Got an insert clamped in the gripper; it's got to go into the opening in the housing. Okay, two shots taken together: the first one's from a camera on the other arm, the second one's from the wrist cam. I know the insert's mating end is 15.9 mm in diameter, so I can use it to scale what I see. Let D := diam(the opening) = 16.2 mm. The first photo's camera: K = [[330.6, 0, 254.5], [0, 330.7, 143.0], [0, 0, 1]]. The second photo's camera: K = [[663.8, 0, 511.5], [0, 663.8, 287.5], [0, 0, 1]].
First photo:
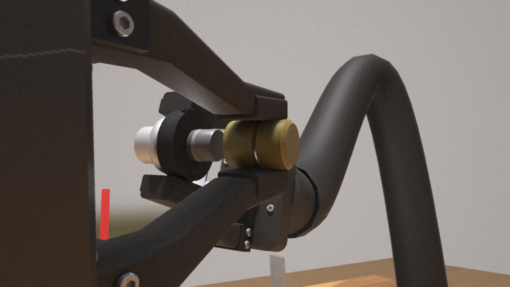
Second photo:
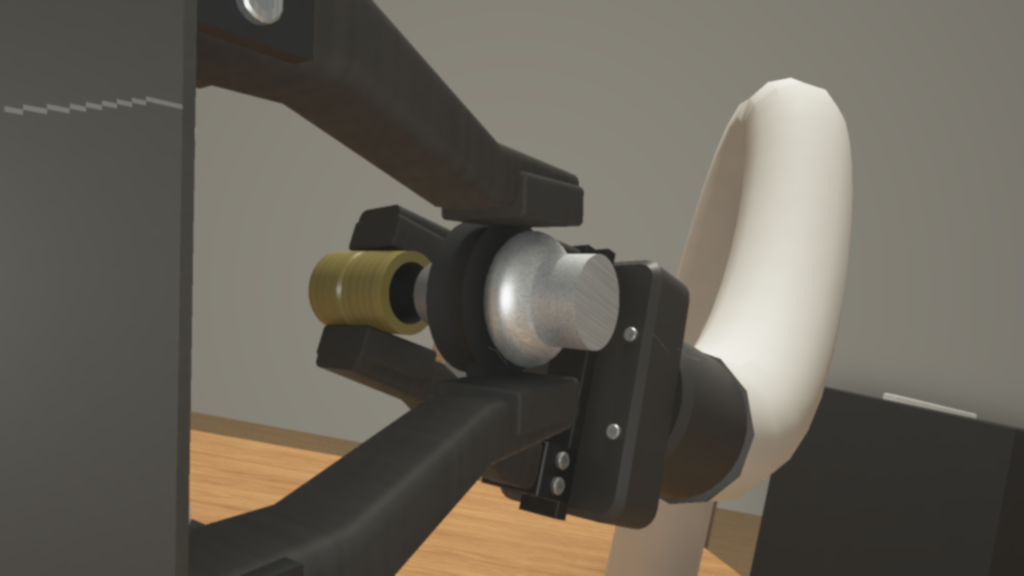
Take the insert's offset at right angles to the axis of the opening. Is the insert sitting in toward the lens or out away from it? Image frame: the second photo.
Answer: in
